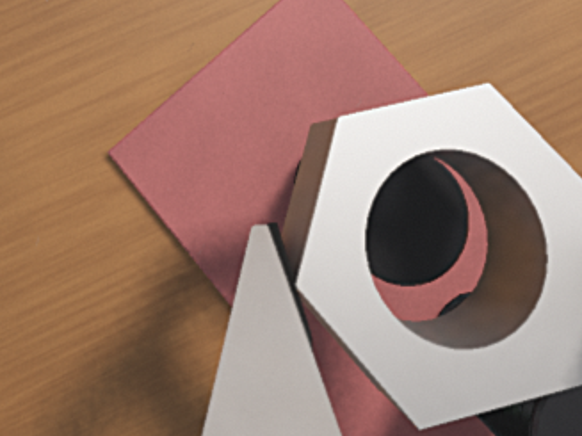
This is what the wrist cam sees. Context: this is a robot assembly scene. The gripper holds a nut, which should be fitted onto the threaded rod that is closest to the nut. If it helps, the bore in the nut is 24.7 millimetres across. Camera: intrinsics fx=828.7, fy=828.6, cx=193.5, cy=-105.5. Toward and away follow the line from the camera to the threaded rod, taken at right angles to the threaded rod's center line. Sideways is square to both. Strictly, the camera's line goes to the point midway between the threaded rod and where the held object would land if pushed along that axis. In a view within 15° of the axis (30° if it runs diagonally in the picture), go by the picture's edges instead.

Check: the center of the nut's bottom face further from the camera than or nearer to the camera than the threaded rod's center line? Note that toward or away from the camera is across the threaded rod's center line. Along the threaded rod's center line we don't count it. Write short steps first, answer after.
Leading end at (409, 233), threaded rod at (405, 216)
Gap along the axis ≈ 17.1 mm
Pushed straight on, it lands at (382, 217)
Its miss has a component of 21.1 px nearer to the camera
Scale that way ≈ 5.85 px/mm
Offset = 21.1 / 5.85 = 3.6 mm
Final answer: nearer

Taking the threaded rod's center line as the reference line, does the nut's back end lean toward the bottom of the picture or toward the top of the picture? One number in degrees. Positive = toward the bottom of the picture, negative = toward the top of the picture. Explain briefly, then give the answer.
Leading end at (409, 233)
20 mm back along its center line: (455, 245)
If it were straight, that would be at (451, 257)
The difference has a component of 12.6 px toward the top of the picture
At about 7.75 px/mm, that's 12.6 / 7.75 = 1.6 mm
Its back end leans asin(1.6 / 20) = 5° that way, so its leading end points toward the bottom of the picture
Final answer: -5

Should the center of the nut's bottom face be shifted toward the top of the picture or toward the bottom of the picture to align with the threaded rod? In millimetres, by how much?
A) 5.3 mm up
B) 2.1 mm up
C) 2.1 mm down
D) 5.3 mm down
B

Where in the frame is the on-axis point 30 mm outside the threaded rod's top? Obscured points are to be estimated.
(463, 246)

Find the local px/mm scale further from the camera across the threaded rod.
5.9

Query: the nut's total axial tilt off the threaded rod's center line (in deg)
5
